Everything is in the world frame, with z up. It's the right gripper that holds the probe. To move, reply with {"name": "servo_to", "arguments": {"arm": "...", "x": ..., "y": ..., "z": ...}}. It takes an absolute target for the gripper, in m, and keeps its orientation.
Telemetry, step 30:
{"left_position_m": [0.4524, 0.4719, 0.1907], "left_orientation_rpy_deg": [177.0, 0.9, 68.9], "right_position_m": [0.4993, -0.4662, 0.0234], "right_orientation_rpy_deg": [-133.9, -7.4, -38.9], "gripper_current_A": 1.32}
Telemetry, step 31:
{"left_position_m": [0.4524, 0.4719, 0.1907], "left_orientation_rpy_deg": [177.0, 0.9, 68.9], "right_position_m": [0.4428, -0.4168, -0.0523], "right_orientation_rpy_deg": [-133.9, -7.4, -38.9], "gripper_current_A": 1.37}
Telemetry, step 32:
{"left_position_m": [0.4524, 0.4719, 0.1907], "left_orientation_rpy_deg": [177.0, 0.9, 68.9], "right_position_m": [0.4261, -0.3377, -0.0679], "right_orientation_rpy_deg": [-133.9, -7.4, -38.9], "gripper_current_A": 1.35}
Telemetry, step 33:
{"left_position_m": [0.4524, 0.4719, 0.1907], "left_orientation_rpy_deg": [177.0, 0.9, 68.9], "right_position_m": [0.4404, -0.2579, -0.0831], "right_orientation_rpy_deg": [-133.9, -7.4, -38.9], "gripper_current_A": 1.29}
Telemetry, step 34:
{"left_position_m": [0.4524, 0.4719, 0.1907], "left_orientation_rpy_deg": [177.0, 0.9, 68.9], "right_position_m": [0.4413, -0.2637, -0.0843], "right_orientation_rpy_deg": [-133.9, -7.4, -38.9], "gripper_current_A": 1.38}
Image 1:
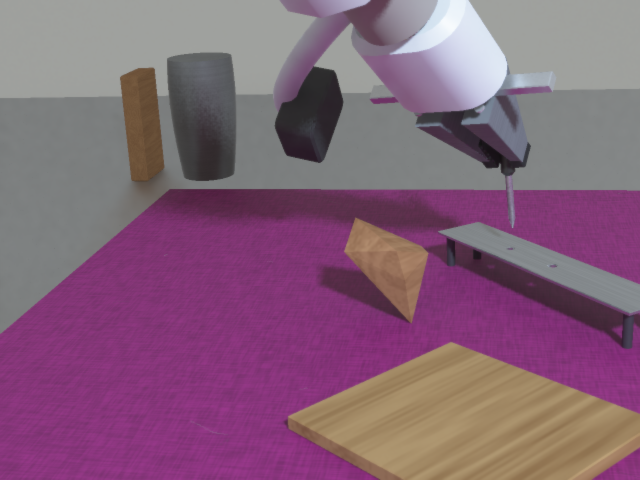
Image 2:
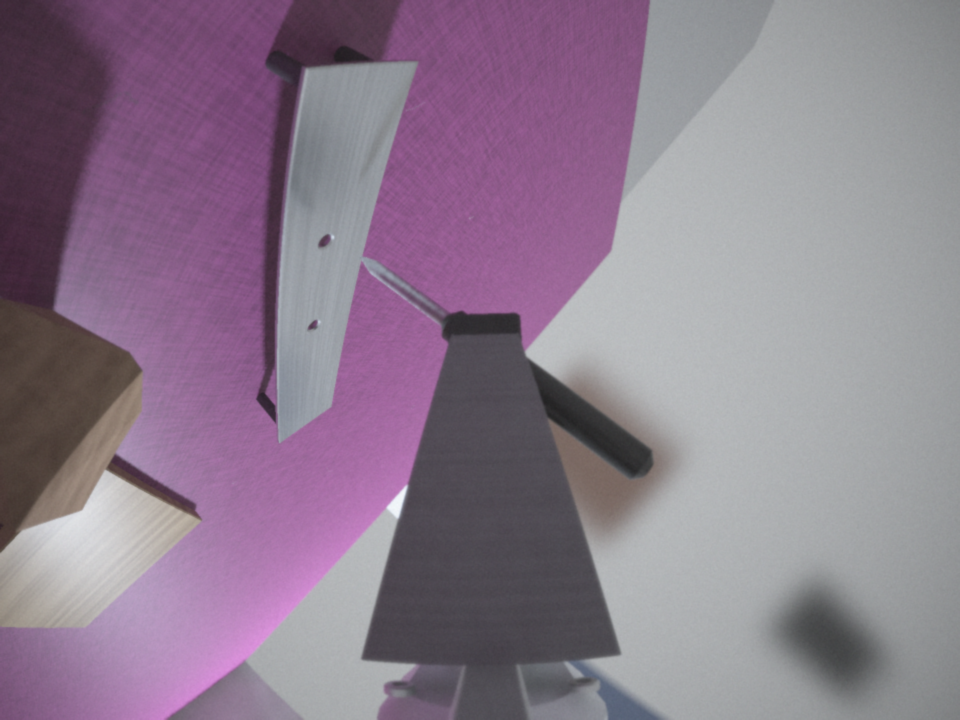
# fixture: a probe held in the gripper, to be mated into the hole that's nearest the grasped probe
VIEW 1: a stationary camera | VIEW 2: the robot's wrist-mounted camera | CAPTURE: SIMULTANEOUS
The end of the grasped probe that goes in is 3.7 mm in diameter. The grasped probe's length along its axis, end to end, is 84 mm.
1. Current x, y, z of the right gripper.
[0.4413, -0.2637, -0.0843]
